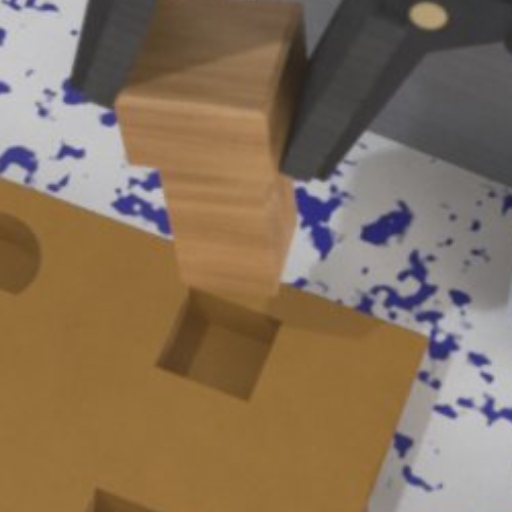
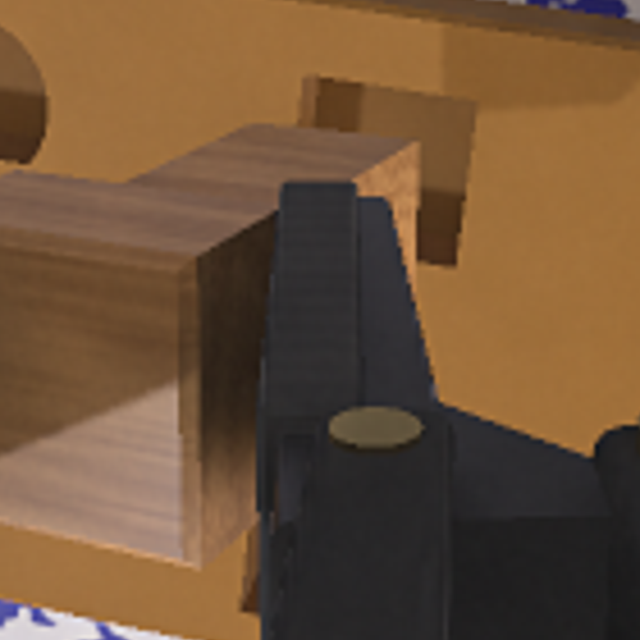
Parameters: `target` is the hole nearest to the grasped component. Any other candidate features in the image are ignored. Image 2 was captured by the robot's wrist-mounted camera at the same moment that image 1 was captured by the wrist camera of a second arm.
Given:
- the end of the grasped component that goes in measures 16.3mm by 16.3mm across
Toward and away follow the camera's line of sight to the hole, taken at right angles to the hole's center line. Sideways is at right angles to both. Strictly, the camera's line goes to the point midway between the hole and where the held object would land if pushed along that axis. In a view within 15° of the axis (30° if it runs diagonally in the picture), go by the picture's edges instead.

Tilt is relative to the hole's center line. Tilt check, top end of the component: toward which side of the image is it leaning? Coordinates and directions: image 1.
Left
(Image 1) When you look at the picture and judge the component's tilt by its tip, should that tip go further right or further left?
The tip should go further left.
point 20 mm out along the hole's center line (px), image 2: [347, 229]
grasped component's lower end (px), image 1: [240, 252]
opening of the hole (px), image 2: [380, 172]
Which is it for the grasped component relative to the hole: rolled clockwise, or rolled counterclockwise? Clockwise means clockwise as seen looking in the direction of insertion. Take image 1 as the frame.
counterclockwise
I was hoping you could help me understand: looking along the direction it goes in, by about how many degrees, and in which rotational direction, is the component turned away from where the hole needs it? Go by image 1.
6° counterclockwise
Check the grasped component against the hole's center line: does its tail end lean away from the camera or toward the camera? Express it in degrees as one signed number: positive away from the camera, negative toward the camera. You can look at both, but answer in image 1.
+2
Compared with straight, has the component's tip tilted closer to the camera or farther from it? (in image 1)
Closer to the camera.
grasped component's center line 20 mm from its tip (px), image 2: [237, 277]
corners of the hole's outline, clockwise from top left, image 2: [303, 74], [478, 101], [455, 268], [284, 240]
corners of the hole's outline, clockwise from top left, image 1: [190, 286], [282, 321], [248, 402], [154, 366]
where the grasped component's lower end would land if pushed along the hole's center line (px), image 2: [379, 141]
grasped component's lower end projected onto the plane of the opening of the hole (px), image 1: [222, 328]
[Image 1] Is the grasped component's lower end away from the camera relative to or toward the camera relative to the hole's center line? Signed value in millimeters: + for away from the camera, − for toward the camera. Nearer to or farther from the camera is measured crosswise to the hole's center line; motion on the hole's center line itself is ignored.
+3.3
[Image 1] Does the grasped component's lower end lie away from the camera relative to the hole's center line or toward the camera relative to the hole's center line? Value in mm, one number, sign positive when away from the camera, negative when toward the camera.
+3.3
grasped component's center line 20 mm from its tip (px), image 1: [228, 178]
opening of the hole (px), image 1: [219, 343]
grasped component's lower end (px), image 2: [333, 217]
